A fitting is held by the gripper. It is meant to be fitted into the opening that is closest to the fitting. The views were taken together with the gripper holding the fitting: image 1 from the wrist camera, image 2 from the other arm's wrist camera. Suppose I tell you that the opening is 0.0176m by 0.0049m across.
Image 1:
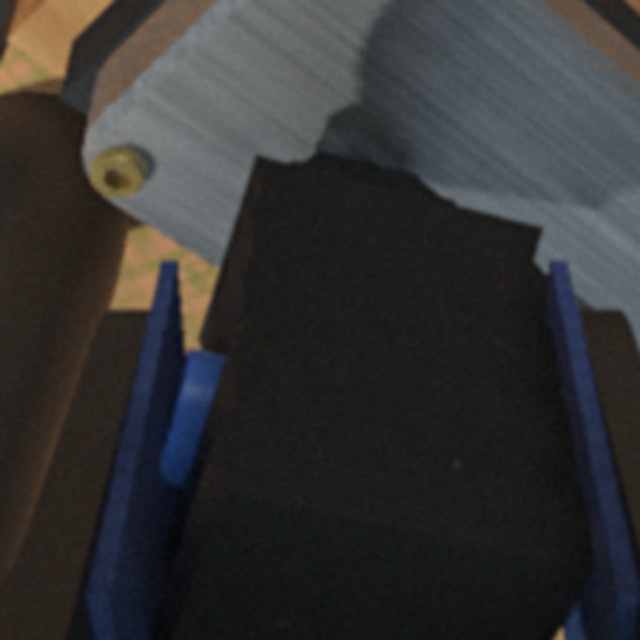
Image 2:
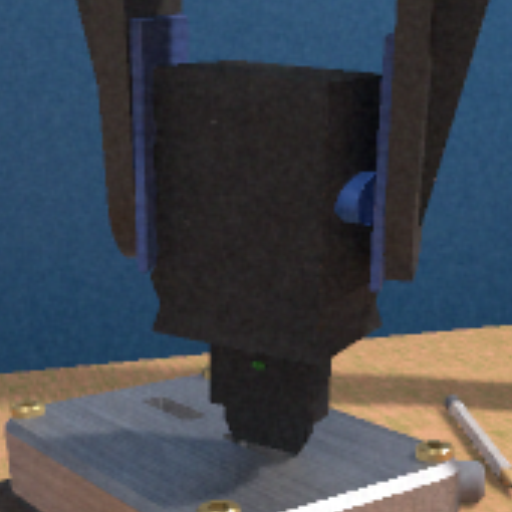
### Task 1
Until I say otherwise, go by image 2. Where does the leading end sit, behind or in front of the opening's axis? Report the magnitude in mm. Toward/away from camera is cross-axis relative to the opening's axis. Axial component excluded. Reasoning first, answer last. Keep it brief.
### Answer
Image 2: leading end at (267, 444), opening at (259, 445)
Image 1: leading end at (366, 170), opening at (381, 175)
Let g be the gap along the axis, d the offset away from image 2's camera, and s the offset to the right in image 2
s ≈ 1.4 mm
In image 2 it looks 0.1 mm out along the axis: 0.95 g + 0.32 d = 0.1
In image 1 it looks -0.8 mm out along the axis: 0.63 g + 0.77 d + 0.08 s = -0.8
Solving: g = 0.7 mm, d = -1.8 mm
Answer: 1.8 mm in front

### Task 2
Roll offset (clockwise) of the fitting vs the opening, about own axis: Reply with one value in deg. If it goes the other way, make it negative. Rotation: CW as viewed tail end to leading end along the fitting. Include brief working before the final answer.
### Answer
Across its leading end, its midline runs from (236, 436) to (299, 451)
Matched to the opening, that would run from (247, 432) to (288, 456)
So it's rolled about 27° anticlockwise
Answer: -27

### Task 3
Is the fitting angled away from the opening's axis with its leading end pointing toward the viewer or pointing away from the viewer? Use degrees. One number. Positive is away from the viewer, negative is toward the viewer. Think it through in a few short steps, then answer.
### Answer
If it were straight, the fitting would be seen about 71° from end-on
It's seen about 66° from end-on
Its tail end leans 71 - 66 = 5° toward the viewer, so its leading end points away from the viewer
Answer: 5

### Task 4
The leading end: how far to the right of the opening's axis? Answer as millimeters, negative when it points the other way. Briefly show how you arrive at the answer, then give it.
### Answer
Leading end at (267, 444), opening at (259, 445)
Gap along the axis ≈ 0.7 mm
Pushed straight in, it lands at (267, 448)
Its miss has a component of 8.7 px to the right
Scale that way ≈ 6.03 px/mm
Offset = 8.7 / 6.03 = 1.4 mm
Answer: 1.4

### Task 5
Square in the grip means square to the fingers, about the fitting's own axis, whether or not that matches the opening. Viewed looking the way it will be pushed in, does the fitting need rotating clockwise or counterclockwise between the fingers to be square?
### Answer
counterclockwise

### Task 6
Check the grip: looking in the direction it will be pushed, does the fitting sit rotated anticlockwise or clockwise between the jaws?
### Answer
It sits rotated clockwise between the jaws.

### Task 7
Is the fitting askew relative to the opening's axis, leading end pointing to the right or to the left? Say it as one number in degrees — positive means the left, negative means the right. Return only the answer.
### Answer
3

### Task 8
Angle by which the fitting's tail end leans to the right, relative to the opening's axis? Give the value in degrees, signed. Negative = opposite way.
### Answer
3
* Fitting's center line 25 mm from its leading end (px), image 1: (366, 318)
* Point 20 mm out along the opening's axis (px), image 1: (398, 299)
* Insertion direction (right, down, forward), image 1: [-0.08, -0.51, 0.86]
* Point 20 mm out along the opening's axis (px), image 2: (253, 327)
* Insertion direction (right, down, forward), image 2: [0.01, 0.95, 0.33]
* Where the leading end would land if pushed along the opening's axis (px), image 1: (365, 165)

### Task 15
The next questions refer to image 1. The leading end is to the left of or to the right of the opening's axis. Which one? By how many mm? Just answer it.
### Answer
1.6 mm left

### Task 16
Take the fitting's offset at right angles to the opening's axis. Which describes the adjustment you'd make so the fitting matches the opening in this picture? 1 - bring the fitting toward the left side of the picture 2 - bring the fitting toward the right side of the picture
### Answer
2
